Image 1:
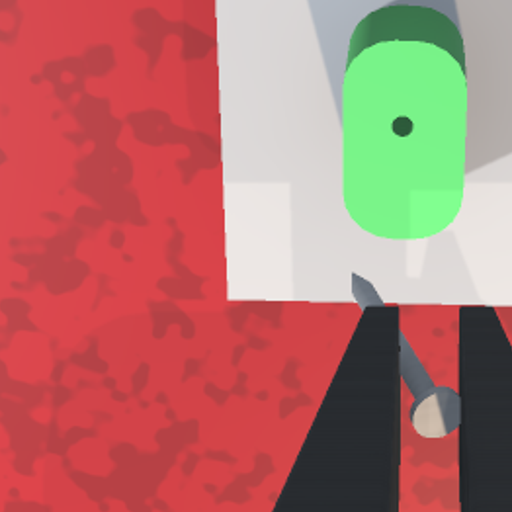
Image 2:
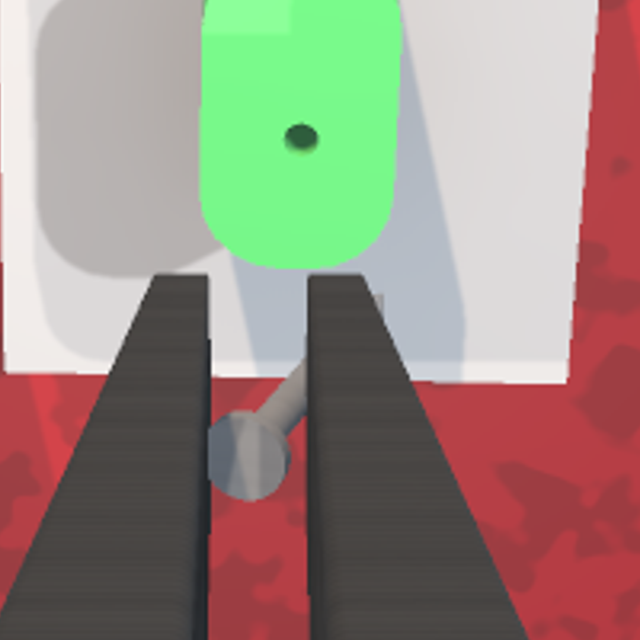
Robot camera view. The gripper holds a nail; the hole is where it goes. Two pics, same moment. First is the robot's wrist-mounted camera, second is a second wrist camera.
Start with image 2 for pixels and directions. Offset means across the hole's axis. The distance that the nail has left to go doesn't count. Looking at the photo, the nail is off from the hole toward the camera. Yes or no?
Yes
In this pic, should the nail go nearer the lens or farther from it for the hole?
Farther
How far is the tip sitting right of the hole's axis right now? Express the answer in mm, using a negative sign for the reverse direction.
4.9
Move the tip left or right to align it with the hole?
Left
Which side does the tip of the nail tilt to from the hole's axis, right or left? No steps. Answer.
Right
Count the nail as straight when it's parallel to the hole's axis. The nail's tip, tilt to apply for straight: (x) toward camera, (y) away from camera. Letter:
x
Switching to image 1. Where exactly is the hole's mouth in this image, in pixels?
[402, 126]
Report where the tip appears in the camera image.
[353, 274]
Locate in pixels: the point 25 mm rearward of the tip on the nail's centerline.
[432, 404]
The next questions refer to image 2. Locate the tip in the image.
[381, 295]
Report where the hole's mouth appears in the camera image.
[301, 140]
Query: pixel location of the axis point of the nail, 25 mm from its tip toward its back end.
[253, 446]
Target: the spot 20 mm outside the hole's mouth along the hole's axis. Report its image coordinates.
[305, 241]
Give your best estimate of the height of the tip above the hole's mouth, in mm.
35.3 mm
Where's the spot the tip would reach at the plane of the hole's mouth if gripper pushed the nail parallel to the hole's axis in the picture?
[361, 106]
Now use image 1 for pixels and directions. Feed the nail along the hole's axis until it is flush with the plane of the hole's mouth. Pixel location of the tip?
[365, 147]
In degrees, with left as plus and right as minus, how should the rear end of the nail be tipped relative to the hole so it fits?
+20°
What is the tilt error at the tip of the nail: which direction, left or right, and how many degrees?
Left, 20°
